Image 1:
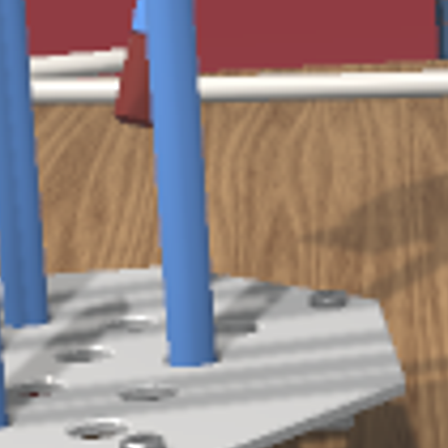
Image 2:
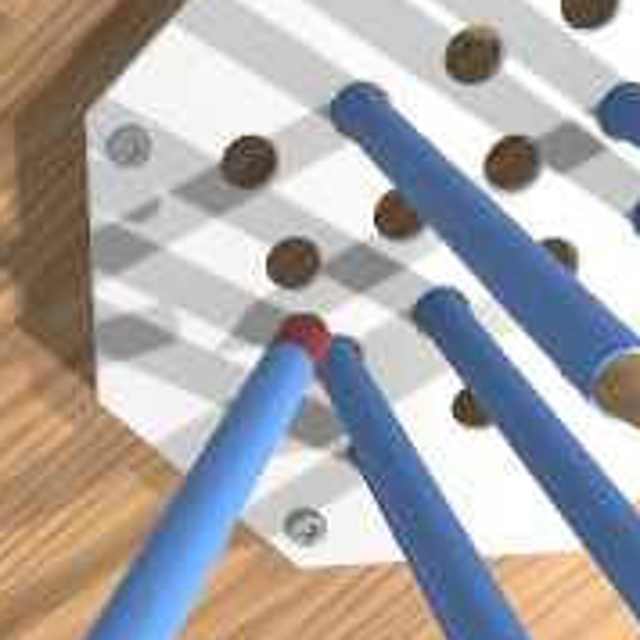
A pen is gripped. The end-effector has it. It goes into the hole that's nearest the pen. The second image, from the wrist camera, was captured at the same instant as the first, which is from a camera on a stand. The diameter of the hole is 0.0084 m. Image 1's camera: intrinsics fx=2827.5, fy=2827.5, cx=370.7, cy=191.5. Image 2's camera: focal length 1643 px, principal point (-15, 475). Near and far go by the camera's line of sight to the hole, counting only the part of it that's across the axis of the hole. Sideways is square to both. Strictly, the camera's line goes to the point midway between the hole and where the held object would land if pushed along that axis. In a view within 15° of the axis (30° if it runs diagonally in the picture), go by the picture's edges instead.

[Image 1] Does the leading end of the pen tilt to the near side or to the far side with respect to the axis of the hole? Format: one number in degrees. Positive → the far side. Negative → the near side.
-14
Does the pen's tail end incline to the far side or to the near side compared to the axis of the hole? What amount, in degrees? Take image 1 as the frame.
14° to the far side
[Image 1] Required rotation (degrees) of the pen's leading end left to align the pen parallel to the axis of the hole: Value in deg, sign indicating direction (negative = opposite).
-16
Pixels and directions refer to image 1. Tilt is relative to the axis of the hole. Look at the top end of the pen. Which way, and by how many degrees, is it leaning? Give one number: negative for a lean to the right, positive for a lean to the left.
-16°
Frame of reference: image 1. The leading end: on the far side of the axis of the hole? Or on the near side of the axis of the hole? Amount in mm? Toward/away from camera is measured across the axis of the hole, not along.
3 mm to the far side
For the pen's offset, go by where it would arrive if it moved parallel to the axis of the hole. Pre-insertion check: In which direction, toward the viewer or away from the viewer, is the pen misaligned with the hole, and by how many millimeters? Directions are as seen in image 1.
Away from the viewer, 3 mm
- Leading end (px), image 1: (134, 125)
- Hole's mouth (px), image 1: (129, 323)
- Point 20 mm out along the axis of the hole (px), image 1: (120, 199)
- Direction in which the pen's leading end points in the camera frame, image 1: [-0.21, 0.98, -0.04]
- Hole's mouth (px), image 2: (293, 264)
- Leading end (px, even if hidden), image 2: (305, 334)
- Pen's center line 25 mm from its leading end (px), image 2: (268, 398)
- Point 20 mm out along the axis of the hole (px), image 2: (318, 307)
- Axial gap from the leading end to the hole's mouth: 31 mm
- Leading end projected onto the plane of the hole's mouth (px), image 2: (268, 265)
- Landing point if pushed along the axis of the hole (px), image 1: (147, 317)
